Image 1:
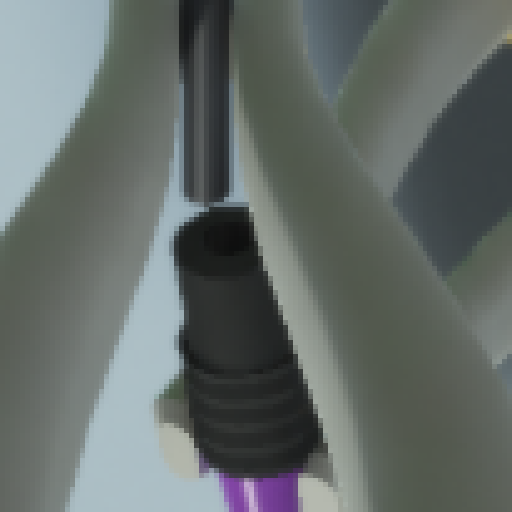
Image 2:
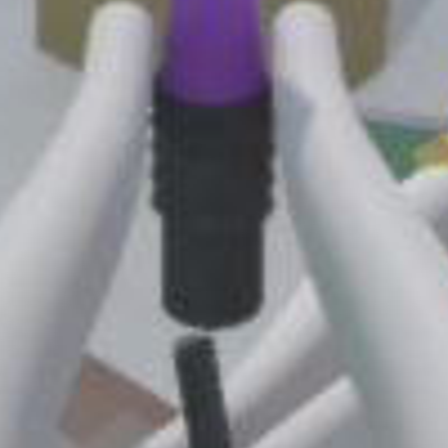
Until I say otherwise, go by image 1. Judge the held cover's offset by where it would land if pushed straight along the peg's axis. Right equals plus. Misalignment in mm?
2.3 mm
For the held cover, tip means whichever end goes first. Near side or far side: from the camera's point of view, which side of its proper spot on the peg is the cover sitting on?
Near side
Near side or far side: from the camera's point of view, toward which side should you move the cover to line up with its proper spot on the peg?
Far side
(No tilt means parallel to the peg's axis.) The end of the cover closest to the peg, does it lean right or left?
It leans left.
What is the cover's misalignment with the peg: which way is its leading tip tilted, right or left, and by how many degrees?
Left, 7.5 degrees
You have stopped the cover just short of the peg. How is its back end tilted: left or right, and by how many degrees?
Right, 7.5°
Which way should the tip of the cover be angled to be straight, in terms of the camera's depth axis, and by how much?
Toward the camera, 3.9°
